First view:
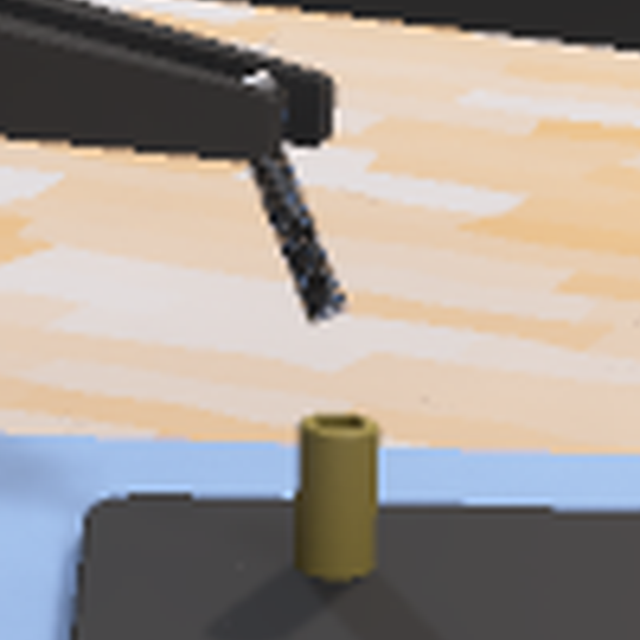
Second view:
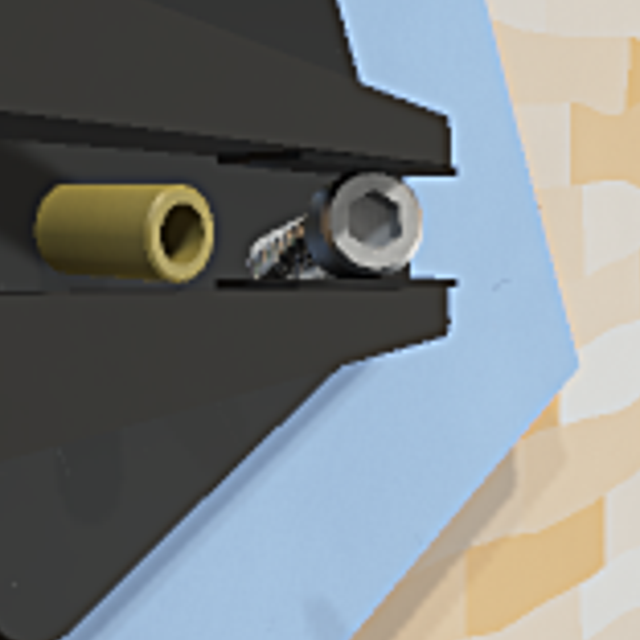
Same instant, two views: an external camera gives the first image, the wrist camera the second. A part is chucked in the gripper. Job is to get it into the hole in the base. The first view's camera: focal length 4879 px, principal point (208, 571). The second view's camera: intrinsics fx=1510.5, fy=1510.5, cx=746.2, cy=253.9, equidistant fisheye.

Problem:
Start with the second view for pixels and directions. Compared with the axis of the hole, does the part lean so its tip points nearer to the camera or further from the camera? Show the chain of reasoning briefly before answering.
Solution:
If it were straight, the part would be seen about 48° from end-on
It's seen about 16° from end-on
Its rear end leans 48 - 16 = 32° nearer to the camera, so its tip points further from the camera
=> Further
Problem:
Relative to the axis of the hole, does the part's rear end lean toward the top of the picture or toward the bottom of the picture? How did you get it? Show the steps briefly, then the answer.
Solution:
Tip at (274, 263)
20 mm back along its center line: (344, 233)
If it were straight, that would be at (459, 273)
The difference has a component of 33.9 px toward the top of the picture
At about 12.99 px/mm, that's 33.9 / 12.99 = 2.6 mm
Its rear end leans asin(2.6 / 20) = 7° that way, so its tip points toward the bottom of the picture
=> Up
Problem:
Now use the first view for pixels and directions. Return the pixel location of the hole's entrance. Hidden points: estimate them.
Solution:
(339, 422)
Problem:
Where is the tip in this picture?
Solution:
(328, 315)
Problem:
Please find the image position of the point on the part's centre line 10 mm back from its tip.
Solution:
(295, 231)
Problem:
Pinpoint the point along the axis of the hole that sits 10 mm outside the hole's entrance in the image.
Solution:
(343, 335)
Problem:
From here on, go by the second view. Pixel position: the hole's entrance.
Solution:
(182, 233)
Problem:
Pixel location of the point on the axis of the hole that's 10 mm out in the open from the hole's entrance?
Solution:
(260, 237)
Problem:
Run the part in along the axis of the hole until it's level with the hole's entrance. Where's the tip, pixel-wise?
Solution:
(175, 257)
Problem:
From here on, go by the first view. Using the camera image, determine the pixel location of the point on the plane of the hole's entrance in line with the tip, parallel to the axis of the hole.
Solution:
(323, 425)
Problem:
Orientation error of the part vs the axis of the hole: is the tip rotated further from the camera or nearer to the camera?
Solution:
Nearer
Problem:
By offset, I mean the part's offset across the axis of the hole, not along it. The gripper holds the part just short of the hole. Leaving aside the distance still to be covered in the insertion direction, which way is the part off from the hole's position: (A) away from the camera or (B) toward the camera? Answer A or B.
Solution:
B
